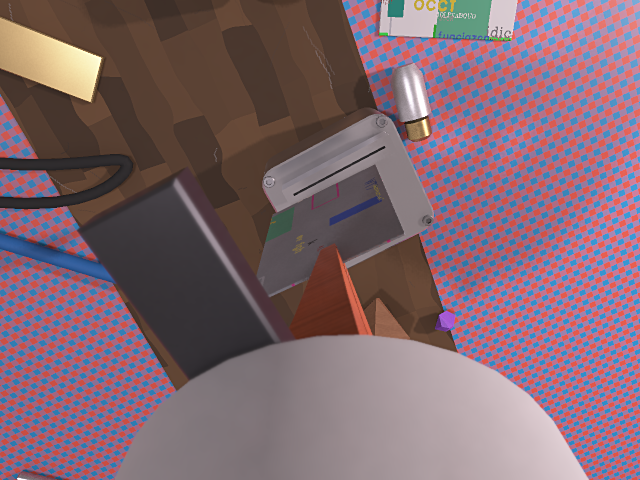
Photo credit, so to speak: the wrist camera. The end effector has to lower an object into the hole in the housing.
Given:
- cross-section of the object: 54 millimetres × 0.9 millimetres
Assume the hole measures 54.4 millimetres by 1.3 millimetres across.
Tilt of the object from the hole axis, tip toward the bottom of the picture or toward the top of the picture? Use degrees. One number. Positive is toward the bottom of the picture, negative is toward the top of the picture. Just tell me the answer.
-2.3

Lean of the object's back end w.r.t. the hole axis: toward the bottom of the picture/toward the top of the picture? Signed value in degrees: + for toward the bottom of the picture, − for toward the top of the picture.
2.3

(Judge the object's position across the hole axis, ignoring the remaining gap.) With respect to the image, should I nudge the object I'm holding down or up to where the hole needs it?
up

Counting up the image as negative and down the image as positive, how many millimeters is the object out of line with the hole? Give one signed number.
+2 mm

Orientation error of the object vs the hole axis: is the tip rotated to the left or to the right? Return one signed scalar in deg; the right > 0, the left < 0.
3.7

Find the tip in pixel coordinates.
(323, 190)

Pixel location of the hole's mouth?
(338, 171)

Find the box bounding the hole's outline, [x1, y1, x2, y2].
[294, 146, 383, 195]

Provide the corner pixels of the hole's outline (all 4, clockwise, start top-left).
(294, 193), (382, 146), (383, 148), (295, 195)

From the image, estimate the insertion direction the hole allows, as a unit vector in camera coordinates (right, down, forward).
[-0.07, -0.34, 0.94]

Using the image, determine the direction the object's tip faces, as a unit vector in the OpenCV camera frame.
[0.00, -0.38, 0.92]

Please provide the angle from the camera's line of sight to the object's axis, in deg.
16.7°

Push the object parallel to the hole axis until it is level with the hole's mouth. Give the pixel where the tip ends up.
(319, 176)
